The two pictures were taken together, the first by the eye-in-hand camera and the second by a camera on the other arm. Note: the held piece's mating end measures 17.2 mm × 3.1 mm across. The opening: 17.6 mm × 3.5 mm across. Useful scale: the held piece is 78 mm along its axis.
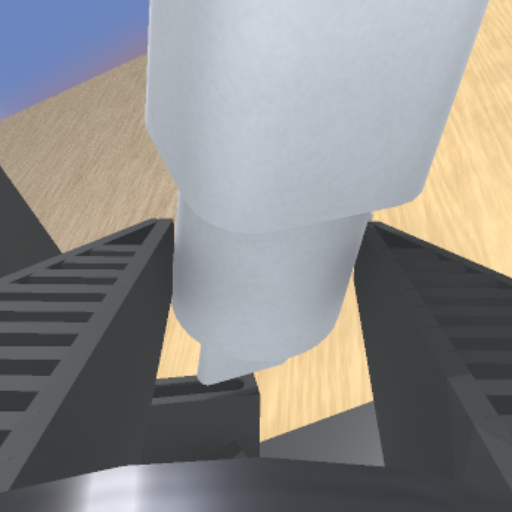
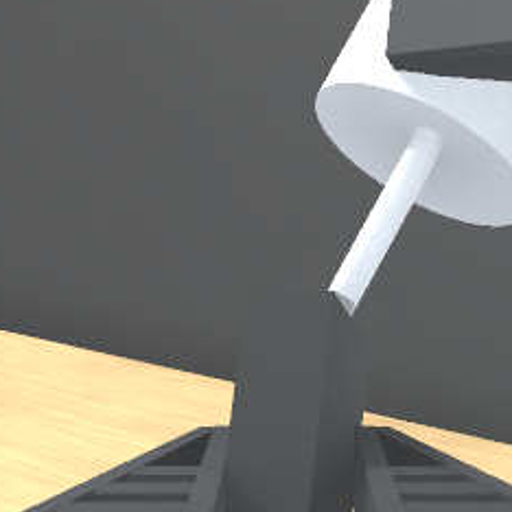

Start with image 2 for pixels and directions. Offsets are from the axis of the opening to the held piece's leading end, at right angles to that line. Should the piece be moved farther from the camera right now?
No
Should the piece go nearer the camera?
Yes
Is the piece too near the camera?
No
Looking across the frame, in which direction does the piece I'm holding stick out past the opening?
To the right.
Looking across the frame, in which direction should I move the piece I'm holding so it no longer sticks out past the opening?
To the left.
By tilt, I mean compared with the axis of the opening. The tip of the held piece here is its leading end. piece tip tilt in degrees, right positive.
-22
